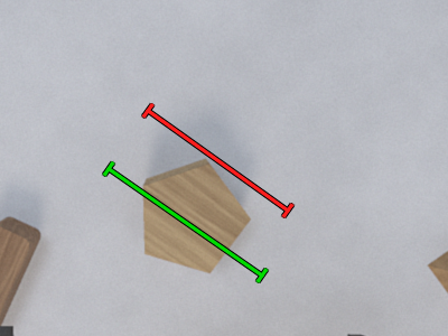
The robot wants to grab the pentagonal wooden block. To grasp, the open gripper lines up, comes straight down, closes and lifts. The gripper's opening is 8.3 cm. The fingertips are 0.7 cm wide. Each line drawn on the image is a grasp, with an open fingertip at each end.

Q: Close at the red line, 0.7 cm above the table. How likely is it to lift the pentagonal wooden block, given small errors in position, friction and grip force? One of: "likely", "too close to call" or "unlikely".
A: unlikely
